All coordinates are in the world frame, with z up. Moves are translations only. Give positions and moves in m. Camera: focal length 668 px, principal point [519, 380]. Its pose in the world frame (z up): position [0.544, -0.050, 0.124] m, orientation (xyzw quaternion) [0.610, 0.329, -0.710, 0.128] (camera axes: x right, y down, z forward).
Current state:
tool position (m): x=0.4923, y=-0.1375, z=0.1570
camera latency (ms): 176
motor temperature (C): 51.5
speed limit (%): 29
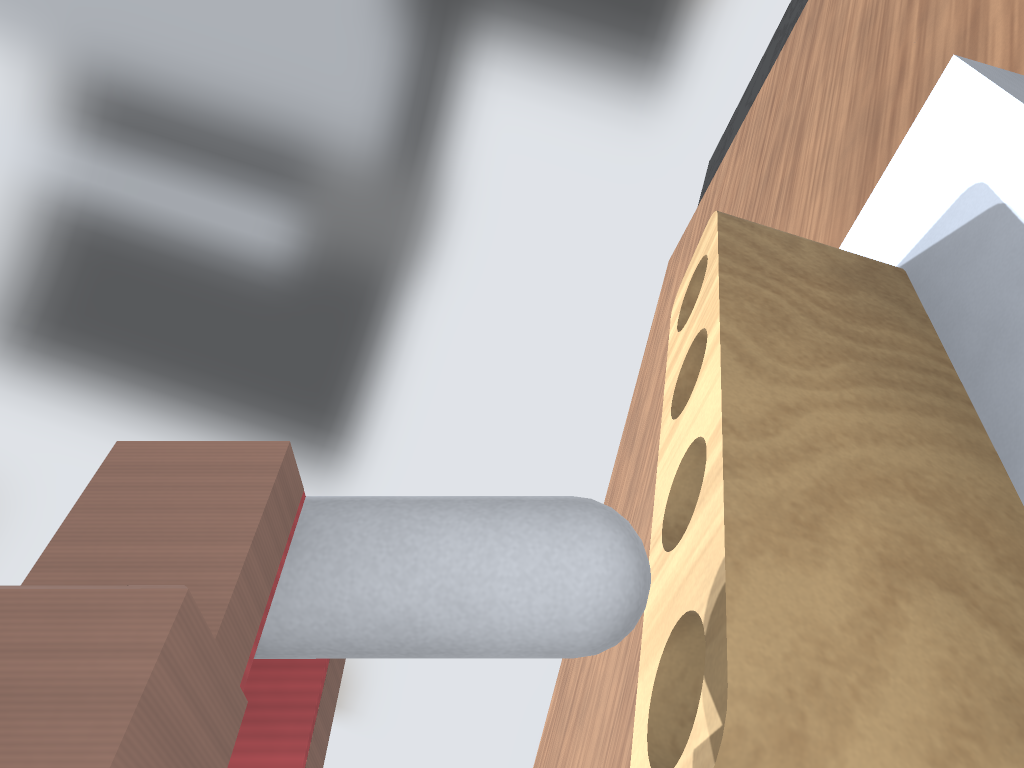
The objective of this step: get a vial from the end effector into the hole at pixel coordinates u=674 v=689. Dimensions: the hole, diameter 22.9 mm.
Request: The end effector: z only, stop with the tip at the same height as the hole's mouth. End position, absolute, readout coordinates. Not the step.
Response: x=0.4923, y=-0.1375, z=0.1475
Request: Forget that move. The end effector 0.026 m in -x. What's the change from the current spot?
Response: x=-0.0260, y=0.0000, z=0.0000
